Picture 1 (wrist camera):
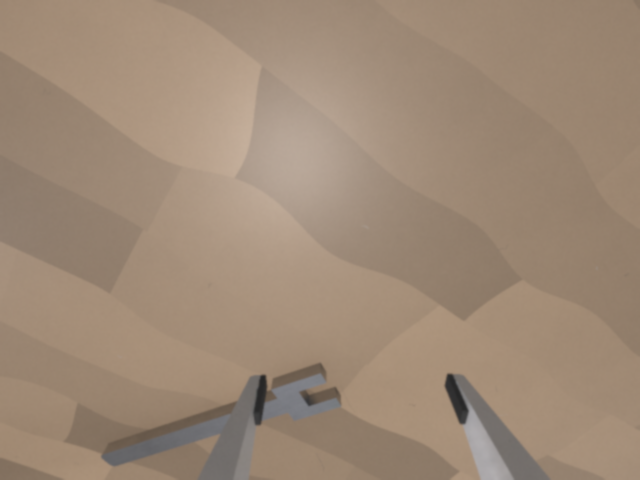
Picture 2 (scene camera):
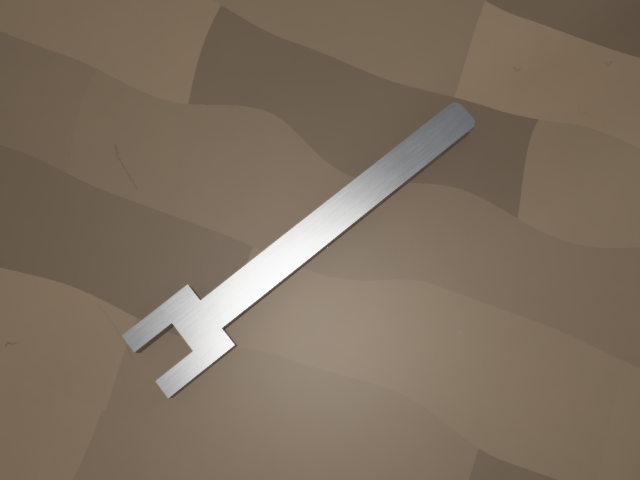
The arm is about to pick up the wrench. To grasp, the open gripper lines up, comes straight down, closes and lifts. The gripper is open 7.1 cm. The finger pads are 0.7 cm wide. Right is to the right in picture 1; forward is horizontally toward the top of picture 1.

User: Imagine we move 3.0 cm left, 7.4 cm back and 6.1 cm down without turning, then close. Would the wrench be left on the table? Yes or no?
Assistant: No

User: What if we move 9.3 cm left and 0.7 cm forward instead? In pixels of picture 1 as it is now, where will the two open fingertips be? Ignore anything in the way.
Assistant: (26, 367) and (208, 366)

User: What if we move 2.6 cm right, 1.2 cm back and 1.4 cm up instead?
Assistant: (332, 433) and (521, 432)

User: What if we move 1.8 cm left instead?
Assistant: (221, 380) and (399, 379)

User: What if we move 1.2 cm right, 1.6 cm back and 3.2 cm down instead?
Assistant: (302, 351) and (442, 350)
